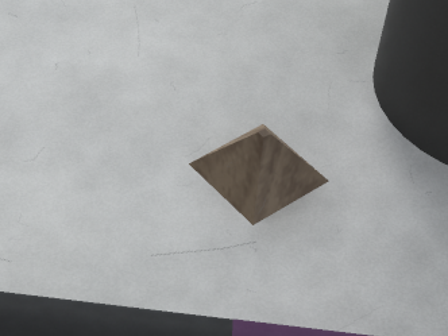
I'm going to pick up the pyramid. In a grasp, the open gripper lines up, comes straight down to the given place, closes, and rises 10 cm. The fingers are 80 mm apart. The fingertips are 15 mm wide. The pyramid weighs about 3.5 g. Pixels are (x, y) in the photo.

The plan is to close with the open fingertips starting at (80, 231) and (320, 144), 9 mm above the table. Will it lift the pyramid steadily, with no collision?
No
